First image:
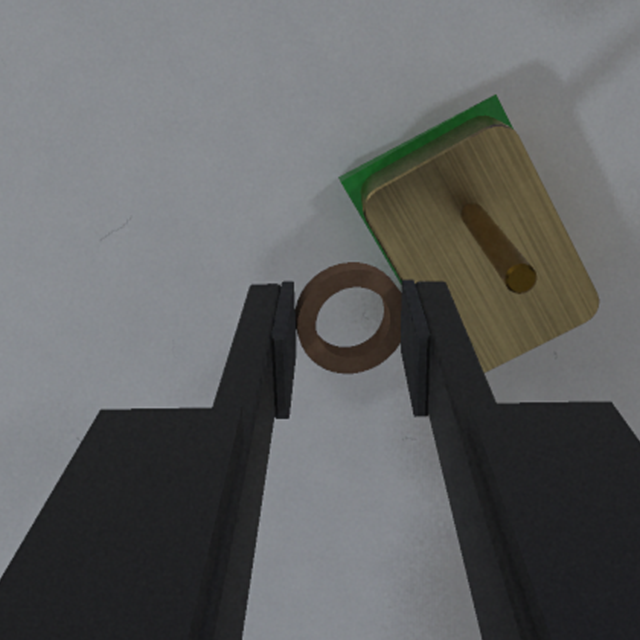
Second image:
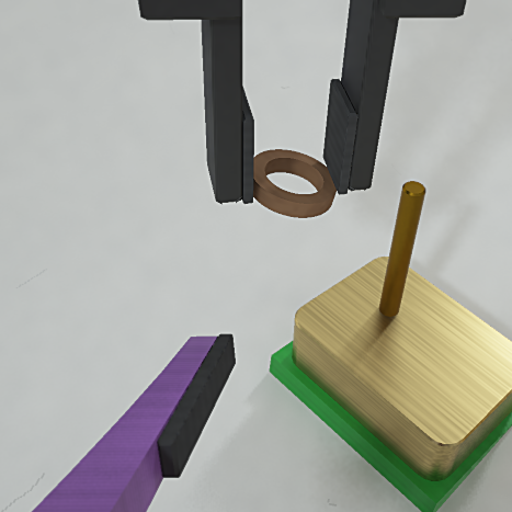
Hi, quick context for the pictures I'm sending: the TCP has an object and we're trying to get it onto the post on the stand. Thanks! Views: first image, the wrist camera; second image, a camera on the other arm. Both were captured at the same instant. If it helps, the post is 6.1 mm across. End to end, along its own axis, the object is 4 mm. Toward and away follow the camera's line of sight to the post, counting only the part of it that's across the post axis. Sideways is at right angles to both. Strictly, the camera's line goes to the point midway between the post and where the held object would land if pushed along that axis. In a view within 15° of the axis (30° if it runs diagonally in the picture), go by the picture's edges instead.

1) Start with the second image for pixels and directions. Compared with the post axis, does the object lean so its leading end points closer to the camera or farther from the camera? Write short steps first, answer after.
If it were straight, the object would be seen about 52° from end-on
It's seen about 55° from end-on
Its tail end leans 55 - 52 = 3° farther from the camera, so its leading end points closer to the camera
Answer: Closer

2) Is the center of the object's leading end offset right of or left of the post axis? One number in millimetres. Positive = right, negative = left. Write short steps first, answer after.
Leading end at (290, 190), post at (414, 187)
Gap along the axis ≈ 5.7 mm
Pushed straight on, it lands at (289, 209)
Its miss has a component of 121.1 px left
Scale that way ≈ 4.16 px/mm
Offset = 121.1 / 4.16 = 29.1 mm
Answer: -29.1

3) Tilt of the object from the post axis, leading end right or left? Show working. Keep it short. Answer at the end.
Leading end at (290, 190)
10 mm back along its center line: (301, 154)
If it were straight, that would be at (292, 154)
The difference has a component of 8.5 px right
At about 4.67 px/mm, that's 8.5 / 4.67 = 1.8 mm
Its tail end leans asin(1.8 / 10) = 10° that way, so its leading end points left
Answer: Left

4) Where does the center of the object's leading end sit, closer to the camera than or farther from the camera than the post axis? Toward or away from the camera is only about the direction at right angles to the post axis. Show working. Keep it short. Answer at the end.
The second image: leading end at (290, 190), post at (414, 187)
The first image: leading end at (348, 313), post at (521, 279)
Let g be the gap along the axis, d the offset away from the second image's camera, and s the offset to the right in the second image
s ≈ -29.1 mm
In the second image it looks -6.4 mm out along the axis: 0.8 g + 0.6 d + 0.06 s = -6.4
In the first image it looks -28.3 mm across the axis (right is positive): 0.85 d + 0.52 s = -28.3
Solving: g = 5.8 mm, d = -15.5 mm
Answer: Closer
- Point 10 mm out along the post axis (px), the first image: (537, 300)
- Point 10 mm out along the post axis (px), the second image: (421, 154)
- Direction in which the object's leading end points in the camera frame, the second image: [-0.33, 0.74, 0.59]
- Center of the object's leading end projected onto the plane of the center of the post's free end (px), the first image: (347, 301)
